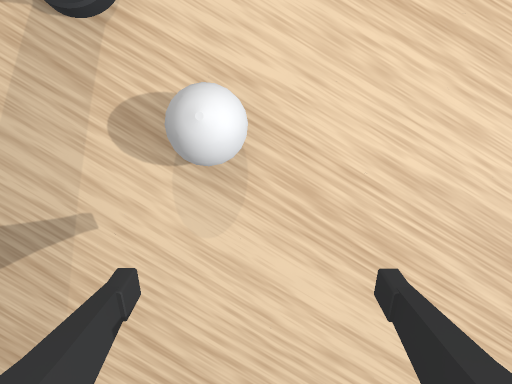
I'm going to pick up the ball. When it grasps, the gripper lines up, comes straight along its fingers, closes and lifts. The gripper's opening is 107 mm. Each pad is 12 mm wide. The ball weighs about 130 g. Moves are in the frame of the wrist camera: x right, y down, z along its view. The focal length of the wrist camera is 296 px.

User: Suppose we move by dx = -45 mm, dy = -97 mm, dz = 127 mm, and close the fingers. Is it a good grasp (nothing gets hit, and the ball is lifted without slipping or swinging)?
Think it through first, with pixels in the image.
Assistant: Open fingertips: (145, 128) and (265, 127)
Their height above the table: 44 mm
Way in: clear.
The fingers overlap it by 29 mm from their tips.
Width at the pads: 70 mm
Once gripped, the pads press on it about 10° from head-on.
Weight: about 130 g
Center of mass: (207, 125)
The pads can hold that.
Answer: Yes

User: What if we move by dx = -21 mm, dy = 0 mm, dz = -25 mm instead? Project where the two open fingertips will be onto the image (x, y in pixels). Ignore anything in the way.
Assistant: (56, 301) and (344, 302)

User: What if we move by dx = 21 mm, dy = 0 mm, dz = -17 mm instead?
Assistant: (174, 294) and (445, 295)

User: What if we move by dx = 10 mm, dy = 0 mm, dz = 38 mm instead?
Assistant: (181, 261) and (365, 261)

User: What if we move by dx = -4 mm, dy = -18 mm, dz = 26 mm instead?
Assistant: (150, 234) and (348, 235)
